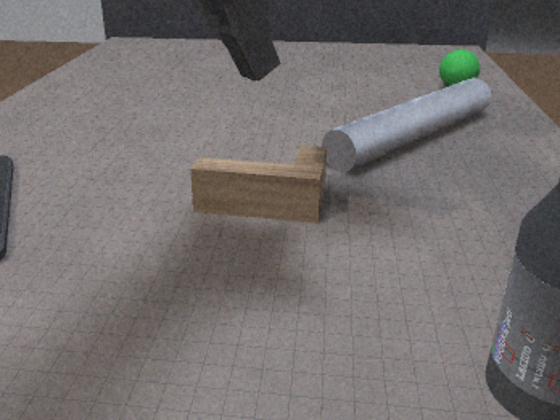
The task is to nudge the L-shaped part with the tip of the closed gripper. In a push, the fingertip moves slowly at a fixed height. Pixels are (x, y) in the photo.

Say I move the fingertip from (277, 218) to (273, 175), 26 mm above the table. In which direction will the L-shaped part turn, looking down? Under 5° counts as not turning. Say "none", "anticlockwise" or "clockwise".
none
